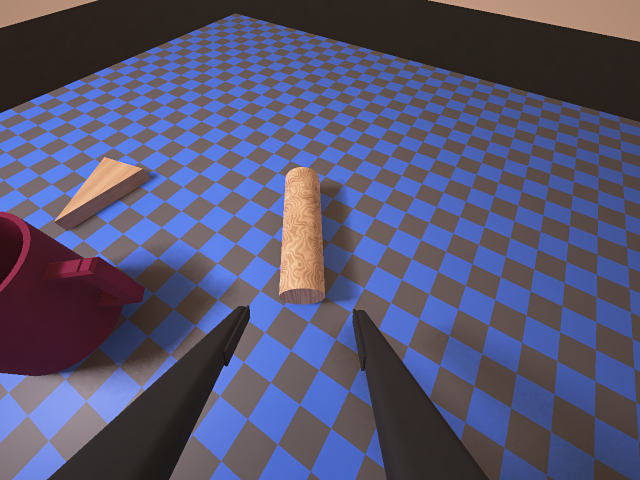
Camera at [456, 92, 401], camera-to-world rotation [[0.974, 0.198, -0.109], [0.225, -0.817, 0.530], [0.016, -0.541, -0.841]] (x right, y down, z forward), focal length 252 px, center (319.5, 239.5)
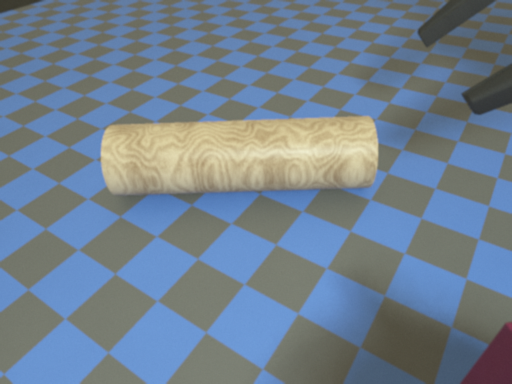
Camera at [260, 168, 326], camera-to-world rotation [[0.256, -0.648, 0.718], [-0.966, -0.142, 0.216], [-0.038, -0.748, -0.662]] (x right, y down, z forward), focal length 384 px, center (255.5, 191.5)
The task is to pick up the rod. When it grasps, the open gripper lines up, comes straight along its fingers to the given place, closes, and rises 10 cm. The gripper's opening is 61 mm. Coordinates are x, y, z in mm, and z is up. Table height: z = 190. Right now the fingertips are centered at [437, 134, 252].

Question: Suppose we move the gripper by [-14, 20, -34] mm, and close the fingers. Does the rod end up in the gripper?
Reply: No

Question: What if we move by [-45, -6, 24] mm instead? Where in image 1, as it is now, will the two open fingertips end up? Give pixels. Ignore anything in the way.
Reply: [155, 288] and [271, 292]

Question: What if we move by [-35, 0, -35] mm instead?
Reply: [215, 315] and [299, 318]

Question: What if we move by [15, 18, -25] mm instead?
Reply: [287, 302] and [373, 305]
